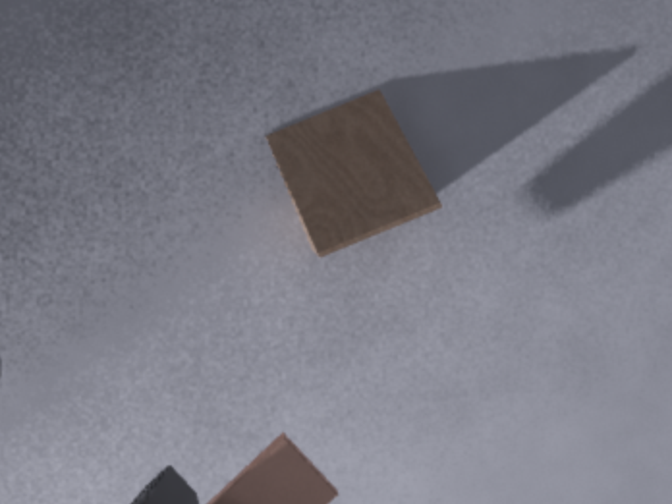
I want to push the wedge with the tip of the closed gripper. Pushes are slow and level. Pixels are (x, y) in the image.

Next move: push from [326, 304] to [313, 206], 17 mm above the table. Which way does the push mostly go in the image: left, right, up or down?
up

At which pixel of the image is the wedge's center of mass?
[355, 186]

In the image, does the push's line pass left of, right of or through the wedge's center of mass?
Left of it

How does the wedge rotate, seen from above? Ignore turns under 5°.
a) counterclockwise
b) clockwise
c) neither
b
